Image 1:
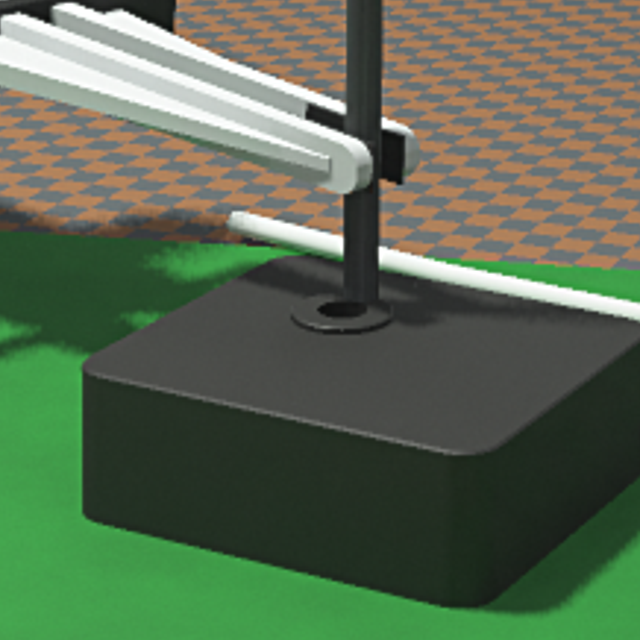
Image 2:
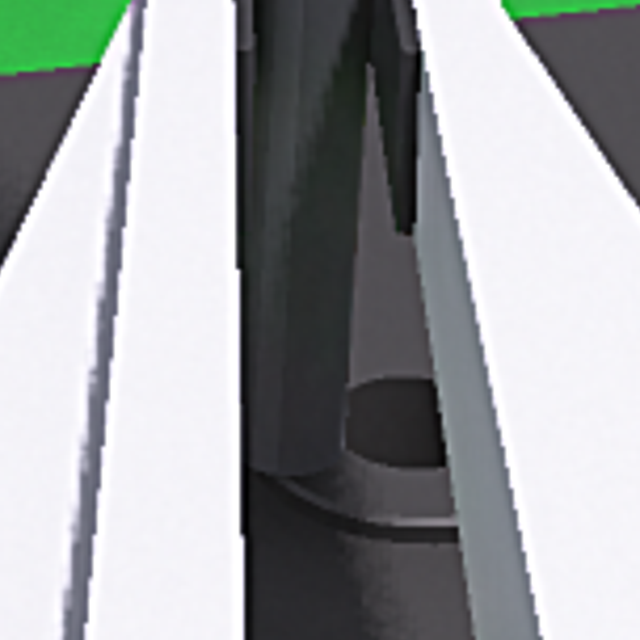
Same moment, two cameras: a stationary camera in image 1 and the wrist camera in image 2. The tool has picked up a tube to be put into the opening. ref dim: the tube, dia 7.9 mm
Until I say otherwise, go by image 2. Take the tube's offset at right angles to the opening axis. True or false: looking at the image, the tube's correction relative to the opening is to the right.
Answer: True
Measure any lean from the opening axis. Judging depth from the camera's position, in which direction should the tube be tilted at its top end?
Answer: Toward the camera's position
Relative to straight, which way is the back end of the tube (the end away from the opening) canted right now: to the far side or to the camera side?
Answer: Far side
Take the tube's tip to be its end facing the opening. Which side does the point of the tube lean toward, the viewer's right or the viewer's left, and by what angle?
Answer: The viewer's left, 1.9°
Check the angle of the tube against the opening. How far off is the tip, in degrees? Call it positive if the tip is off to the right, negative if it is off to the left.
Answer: -1.9°
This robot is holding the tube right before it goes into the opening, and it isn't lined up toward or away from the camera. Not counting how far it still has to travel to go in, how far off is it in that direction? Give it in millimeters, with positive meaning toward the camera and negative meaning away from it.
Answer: +3.5 mm
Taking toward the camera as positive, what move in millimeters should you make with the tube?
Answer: -3.5 mm
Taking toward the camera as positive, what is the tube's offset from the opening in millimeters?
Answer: 3.5 mm
